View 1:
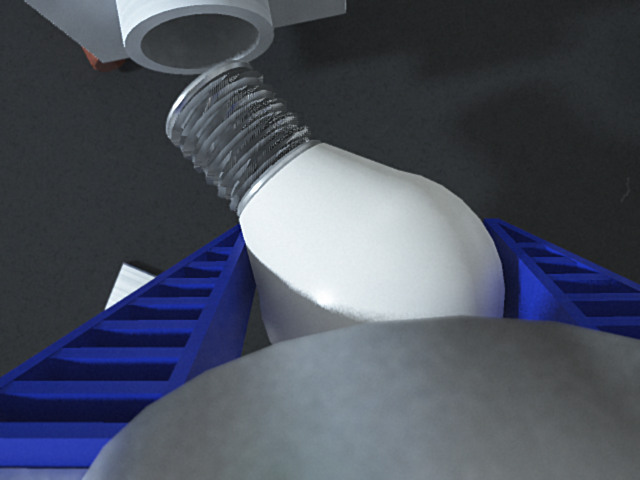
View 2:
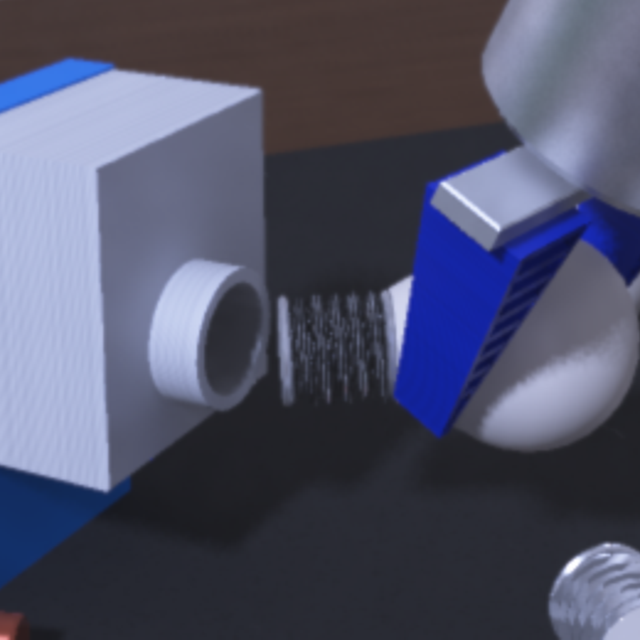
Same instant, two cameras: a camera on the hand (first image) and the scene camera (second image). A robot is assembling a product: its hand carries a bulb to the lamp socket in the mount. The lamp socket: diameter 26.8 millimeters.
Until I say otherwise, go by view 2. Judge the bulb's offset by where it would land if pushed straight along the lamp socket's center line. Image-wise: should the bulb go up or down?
Up
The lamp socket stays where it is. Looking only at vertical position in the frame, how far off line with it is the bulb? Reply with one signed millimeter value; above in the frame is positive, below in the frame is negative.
-1 mm
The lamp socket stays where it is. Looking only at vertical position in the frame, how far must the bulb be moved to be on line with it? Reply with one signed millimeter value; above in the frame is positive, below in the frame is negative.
+1 mm
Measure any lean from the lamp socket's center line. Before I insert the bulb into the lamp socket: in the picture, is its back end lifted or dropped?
Lifted
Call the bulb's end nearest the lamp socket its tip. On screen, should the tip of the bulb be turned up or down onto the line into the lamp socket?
up
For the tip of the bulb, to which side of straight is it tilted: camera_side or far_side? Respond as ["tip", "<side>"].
["tip", "camera_side"]
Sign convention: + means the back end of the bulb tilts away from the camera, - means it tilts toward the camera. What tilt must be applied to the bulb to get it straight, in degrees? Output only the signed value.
-28
